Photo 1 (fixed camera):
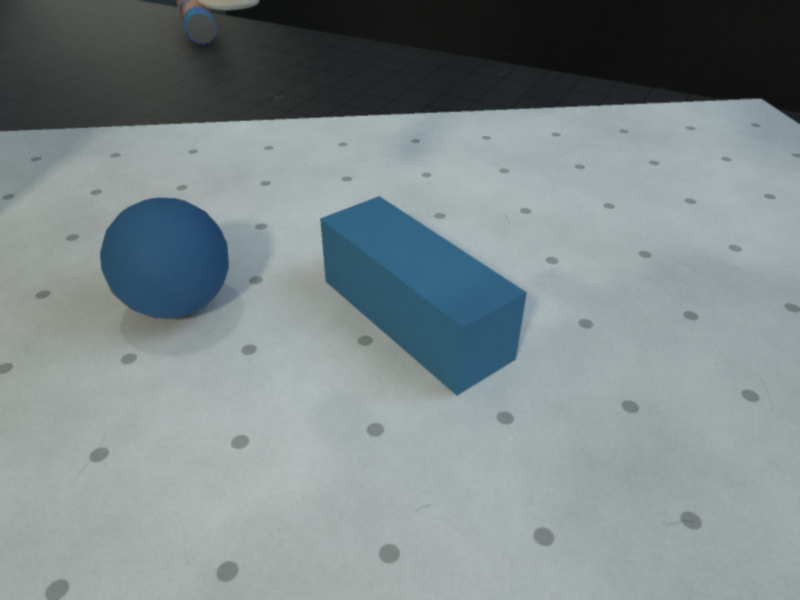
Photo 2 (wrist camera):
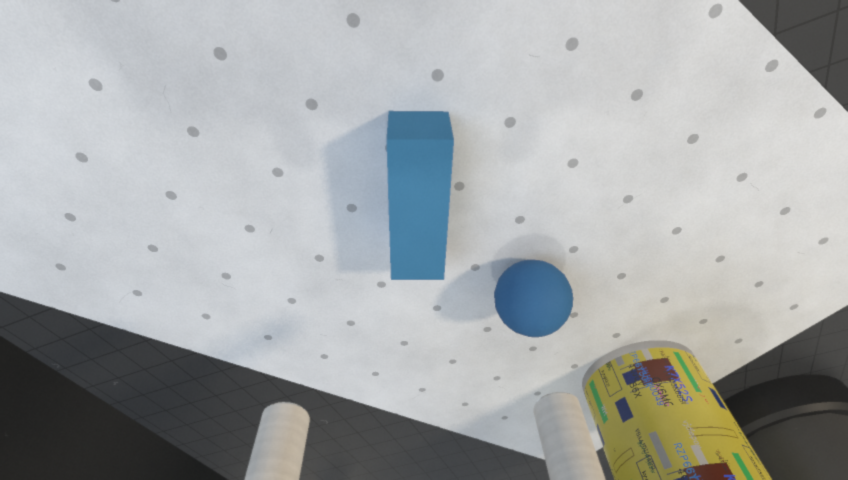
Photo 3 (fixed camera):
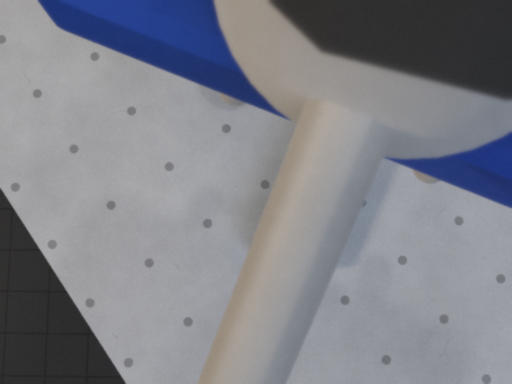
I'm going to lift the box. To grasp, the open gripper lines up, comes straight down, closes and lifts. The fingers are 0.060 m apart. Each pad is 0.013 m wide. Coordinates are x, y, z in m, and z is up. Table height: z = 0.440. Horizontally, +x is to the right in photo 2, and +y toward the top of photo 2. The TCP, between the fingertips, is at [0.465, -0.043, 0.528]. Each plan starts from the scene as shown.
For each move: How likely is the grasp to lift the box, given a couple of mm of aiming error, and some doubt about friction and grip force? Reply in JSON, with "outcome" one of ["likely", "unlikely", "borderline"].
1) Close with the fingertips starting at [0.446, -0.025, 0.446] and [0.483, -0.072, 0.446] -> {"outcome": "unlikely"}
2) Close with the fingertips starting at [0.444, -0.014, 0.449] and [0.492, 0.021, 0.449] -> {"outcome": "unlikely"}
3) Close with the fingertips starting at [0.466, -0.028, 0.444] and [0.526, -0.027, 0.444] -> {"outcome": "unlikely"}
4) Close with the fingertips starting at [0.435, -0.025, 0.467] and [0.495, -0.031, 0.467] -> {"outcome": "unlikely"}
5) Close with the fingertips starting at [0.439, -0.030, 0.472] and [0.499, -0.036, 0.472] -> {"outcome": "unlikely"}
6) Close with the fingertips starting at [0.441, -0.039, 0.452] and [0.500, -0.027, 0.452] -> {"outcome": "likely"}
